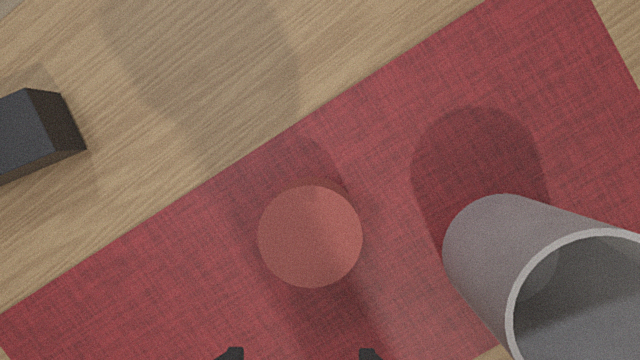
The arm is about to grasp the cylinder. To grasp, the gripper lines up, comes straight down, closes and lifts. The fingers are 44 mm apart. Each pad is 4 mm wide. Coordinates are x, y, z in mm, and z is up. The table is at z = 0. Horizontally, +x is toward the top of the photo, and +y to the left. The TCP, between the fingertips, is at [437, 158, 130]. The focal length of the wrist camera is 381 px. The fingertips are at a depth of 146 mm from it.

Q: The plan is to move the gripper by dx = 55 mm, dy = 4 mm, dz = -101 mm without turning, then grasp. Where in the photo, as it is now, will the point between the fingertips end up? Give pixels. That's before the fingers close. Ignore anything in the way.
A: [305, 180]

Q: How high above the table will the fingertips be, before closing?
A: 28 mm

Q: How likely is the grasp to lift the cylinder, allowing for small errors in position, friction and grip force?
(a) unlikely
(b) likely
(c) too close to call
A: a
